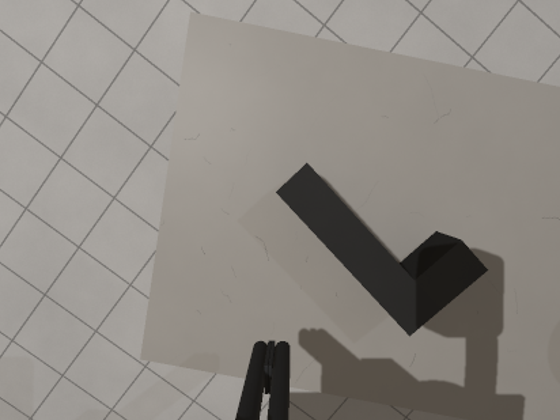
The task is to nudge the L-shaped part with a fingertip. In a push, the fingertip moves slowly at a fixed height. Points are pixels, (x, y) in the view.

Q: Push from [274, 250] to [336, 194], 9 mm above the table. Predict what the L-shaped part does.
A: It slides, and turns clockwise by about 25° (seen from above).
